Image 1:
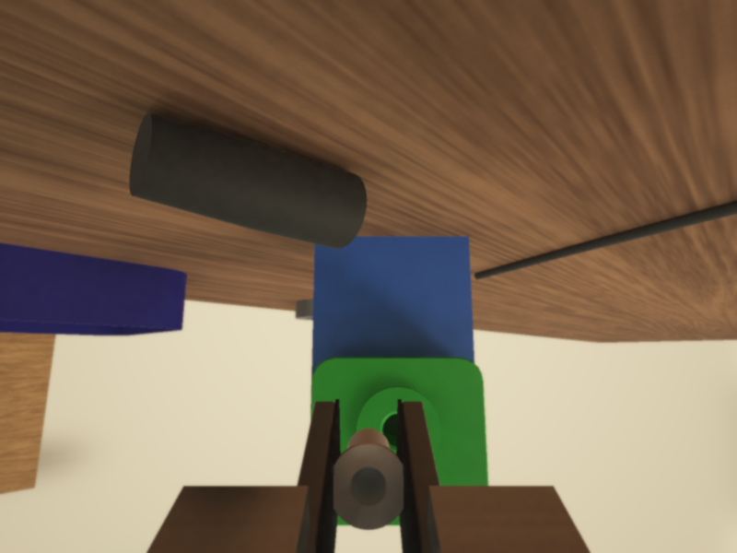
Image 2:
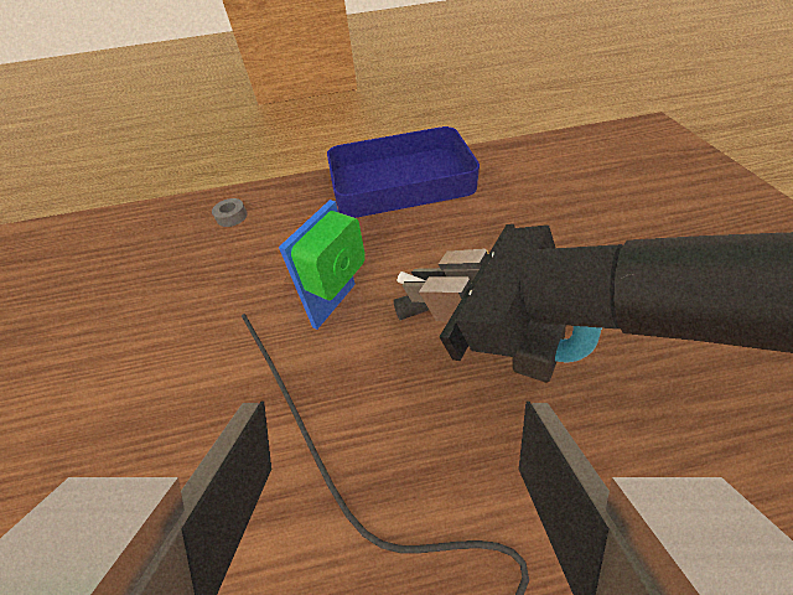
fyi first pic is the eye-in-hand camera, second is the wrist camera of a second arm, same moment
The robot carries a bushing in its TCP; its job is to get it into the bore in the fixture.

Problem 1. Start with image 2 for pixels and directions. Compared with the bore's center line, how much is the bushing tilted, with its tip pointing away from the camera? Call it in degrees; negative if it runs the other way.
0
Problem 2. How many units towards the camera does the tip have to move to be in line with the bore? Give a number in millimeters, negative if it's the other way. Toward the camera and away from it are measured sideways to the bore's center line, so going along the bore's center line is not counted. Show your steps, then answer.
Tip at [400, 277], bore at [345, 263]
Gap along the axis ≈ 41.6 mm
Pushed straight in, it lands at [352, 258]
Its miss has a component of 5.1 px further from the camera
Scale that way ≈ 0.69 px/mm
Offset = 5.1 / 0.69 = 7.4 mm
=> 7.4
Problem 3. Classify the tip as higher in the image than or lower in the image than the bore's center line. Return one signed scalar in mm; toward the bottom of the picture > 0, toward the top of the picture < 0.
-5.2
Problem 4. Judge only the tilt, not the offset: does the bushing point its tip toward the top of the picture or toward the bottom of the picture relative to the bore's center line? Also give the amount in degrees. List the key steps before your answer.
Tip at [400, 277]
10 mm back along its center line: [412, 281]
If it were straight, that would be at [412, 281]
The difference has a component of 0.0 px toward the bottom of the picture
At about 1.43 px/mm, that's 0.0 / 1.43 = 0.0 mm
Its back end leans asin(0.0 / 10) = 0° that way
=> 0°
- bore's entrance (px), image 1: [398, 430]
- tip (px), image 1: [368, 450]
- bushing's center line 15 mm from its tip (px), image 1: [368, 470]
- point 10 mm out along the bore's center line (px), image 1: [401, 436]
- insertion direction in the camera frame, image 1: [0.00, 0.19, 0.98]
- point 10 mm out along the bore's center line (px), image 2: [356, 267]
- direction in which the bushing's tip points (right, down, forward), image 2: [-0.86, -0.35, 0.37]
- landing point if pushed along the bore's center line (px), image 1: [368, 420]
